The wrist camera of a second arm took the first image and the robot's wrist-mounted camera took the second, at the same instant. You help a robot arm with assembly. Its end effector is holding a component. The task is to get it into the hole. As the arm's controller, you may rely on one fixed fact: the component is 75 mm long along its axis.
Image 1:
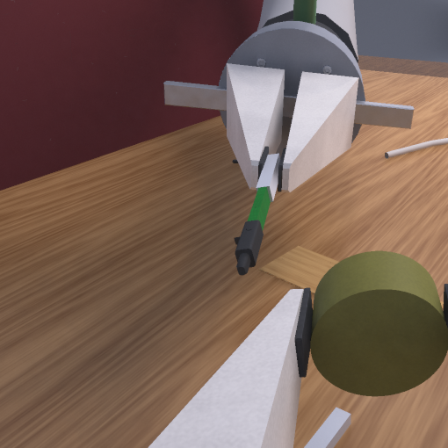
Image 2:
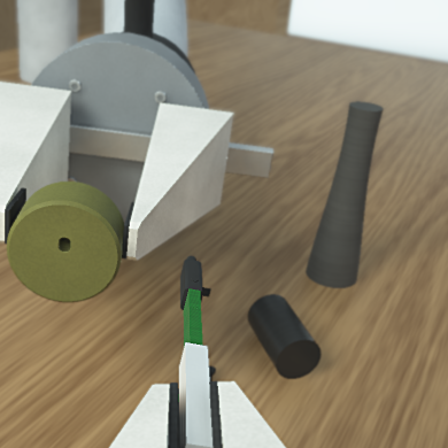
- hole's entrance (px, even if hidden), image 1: (375, 291)
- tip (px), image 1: (241, 271)
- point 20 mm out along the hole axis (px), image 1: (370, 248)
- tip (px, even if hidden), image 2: (190, 260)
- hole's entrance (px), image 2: (64, 245)
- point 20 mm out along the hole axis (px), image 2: (51, 279)
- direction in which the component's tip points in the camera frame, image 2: [-0.03, -0.44, 0.90]
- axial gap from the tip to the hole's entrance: 8 mm
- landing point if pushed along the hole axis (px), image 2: (190, 247)
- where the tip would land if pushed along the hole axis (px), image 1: (235, 289)
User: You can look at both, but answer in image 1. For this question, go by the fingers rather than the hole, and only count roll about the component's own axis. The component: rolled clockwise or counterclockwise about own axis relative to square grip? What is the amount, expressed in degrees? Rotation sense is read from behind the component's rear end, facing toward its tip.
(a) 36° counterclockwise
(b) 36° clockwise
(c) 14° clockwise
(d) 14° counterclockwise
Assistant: c
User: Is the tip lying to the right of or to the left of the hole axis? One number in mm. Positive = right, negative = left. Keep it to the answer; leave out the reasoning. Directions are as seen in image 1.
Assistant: -34
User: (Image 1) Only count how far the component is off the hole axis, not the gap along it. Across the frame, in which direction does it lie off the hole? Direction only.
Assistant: left
